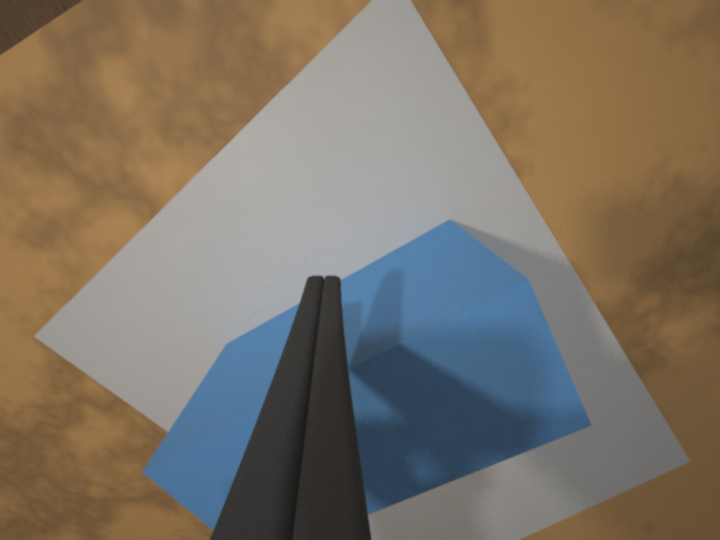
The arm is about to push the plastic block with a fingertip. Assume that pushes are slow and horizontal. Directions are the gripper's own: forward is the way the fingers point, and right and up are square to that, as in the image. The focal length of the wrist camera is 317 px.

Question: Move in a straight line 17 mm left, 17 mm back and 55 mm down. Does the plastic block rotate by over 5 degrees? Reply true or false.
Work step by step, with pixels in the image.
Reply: The push goes from [324, 281] to [286, 421].
In the image, it goes mostly down.
The center of mass is at [360, 373]. Projected to the push's height, it's at [360, 413].
The push's line passes left of the center of mass.
Pushing down, left of the center of mass, turns it counterclockwise.
Answer: true
